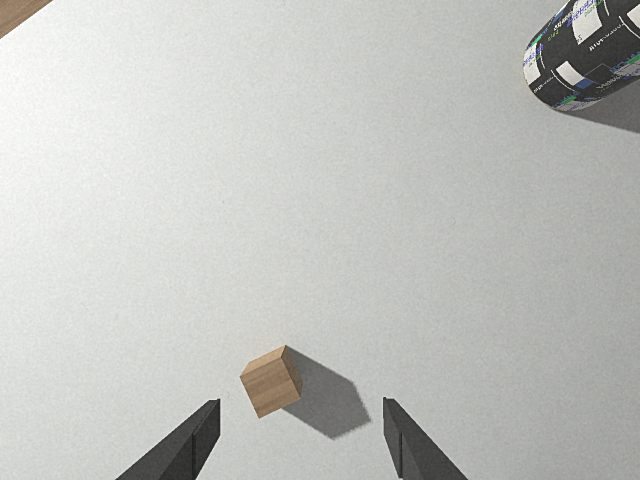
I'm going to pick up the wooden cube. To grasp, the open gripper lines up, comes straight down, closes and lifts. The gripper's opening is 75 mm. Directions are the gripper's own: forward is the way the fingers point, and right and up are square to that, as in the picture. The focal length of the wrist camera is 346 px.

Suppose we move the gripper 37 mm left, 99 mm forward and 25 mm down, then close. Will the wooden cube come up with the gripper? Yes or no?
Yes

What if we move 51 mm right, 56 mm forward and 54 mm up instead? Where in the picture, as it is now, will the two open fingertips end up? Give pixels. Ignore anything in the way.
(327, 286) and (446, 285)

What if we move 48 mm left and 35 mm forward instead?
(153, 387) and (286, 386)

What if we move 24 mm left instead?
(168, 416) and (330, 415)

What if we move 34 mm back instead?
(193, 461) and (399, 459)
